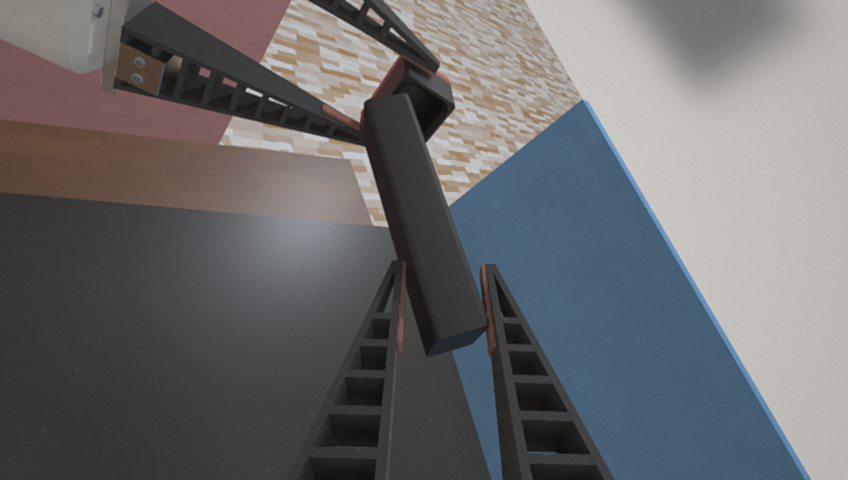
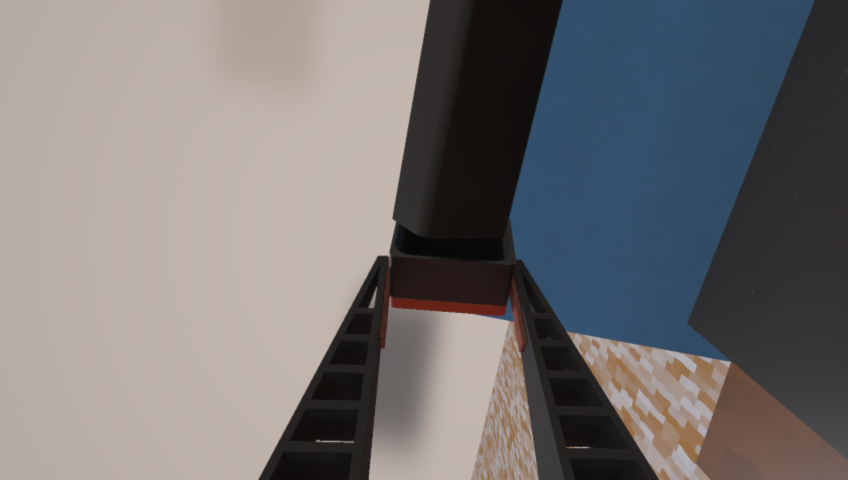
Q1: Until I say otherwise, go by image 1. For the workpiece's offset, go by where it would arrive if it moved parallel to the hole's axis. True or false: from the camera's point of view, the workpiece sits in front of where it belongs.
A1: True
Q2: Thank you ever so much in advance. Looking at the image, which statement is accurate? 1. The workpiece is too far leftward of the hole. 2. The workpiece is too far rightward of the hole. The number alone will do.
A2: 1
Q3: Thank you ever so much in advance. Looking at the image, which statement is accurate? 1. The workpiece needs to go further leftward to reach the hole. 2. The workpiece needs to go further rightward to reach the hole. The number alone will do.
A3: 2
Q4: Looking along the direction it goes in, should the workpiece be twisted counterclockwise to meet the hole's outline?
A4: No.
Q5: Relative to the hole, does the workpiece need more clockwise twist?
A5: Yes.
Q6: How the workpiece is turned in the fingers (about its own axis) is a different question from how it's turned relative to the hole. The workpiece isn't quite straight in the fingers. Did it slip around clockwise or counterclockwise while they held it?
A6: It slipped around clockwise, 4 degrees.
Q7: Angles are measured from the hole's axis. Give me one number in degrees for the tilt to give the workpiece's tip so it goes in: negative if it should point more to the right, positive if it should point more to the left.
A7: -13°
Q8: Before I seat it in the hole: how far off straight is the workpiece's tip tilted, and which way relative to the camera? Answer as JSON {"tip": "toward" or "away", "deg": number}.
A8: {"tip": "toward", "deg": 19}
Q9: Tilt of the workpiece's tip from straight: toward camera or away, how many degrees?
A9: Toward, 19°
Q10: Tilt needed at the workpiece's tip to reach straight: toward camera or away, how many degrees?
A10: Away, 19°
